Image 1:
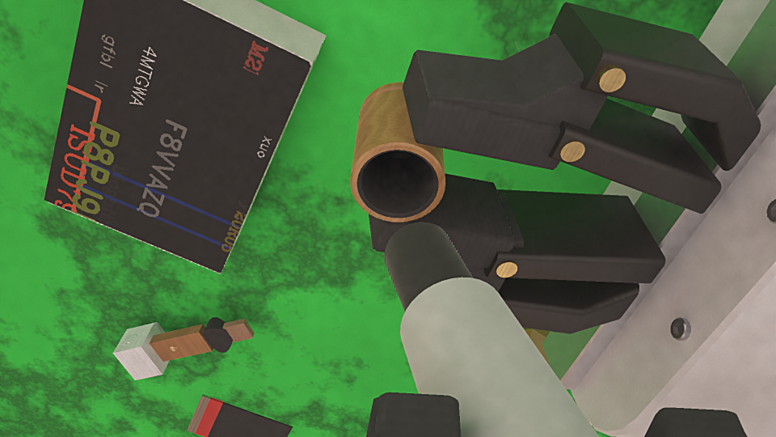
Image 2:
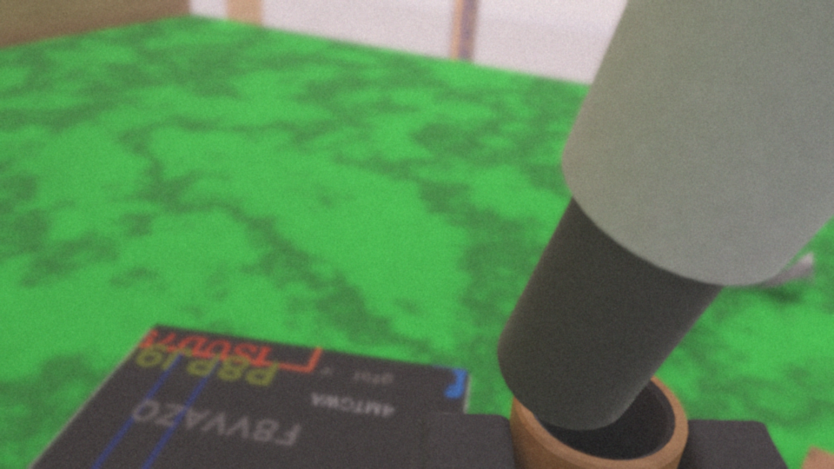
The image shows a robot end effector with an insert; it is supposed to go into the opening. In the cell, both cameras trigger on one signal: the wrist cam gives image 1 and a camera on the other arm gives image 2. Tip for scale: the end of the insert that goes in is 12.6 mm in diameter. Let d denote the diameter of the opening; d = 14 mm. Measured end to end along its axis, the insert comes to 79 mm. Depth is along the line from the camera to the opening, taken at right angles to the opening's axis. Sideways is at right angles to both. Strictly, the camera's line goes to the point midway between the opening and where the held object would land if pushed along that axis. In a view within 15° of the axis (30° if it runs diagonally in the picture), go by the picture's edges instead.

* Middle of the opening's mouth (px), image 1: [397, 185]
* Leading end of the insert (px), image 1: [417, 250]
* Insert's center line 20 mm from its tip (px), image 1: [450, 317]
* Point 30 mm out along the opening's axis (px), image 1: [394, 294]
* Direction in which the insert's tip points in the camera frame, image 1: [-0.22, -0.48, 0.85]
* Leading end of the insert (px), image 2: [561, 370]
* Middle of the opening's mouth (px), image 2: [599, 403]
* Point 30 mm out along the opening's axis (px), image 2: [669, 137]
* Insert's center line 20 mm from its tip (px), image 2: [665, 209]
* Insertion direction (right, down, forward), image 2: [-0.06, 0.86, 0.51]
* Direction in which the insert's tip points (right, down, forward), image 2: [-0.24, 0.71, 0.67]
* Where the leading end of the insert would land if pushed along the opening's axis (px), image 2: [545, 443]
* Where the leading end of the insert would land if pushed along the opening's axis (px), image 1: [416, 220]
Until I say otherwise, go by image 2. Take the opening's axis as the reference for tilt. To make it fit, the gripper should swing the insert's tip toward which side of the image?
Right
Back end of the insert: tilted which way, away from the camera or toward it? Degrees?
Toward the camera, 8°
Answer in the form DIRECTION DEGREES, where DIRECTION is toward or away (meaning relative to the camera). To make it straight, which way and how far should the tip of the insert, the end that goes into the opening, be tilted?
toward 8
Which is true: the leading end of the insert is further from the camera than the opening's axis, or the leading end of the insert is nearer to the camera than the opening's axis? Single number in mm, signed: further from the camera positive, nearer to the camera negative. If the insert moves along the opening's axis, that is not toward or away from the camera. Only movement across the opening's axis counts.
-7.9
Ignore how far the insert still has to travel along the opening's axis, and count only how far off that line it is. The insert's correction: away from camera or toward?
Away from the camera.
